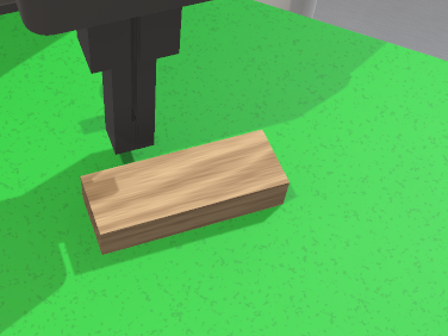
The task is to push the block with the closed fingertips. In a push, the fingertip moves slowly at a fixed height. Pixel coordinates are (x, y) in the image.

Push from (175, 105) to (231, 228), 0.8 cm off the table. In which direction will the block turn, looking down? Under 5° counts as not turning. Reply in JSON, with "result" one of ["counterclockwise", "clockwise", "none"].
{"result": "clockwise"}
